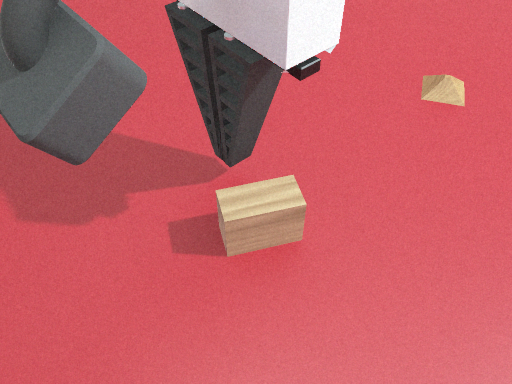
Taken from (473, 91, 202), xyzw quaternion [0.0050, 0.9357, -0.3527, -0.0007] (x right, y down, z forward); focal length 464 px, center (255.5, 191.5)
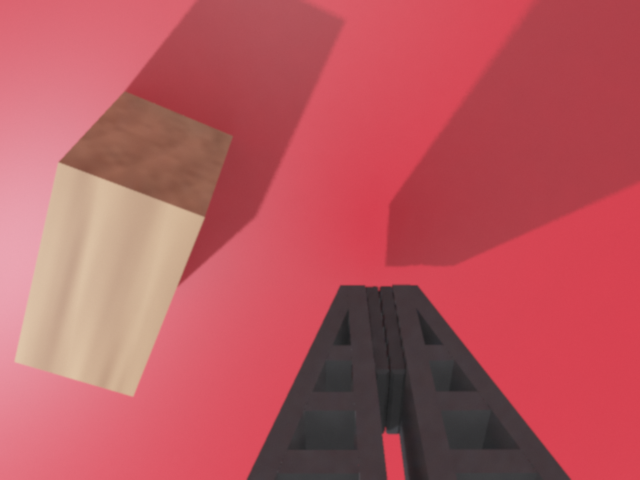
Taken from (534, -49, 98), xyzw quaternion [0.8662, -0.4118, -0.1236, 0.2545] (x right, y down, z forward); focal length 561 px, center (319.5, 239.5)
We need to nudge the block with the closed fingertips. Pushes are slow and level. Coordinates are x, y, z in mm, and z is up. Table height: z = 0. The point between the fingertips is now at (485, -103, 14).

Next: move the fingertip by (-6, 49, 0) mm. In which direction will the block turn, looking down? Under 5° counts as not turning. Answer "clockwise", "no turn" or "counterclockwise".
counterclockwise

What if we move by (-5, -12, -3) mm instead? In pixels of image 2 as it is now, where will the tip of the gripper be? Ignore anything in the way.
(400, 349)

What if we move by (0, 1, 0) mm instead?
(371, 312)

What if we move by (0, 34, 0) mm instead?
(233, 222)

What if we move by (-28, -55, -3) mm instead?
(463, 479)

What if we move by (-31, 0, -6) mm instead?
(282, 378)
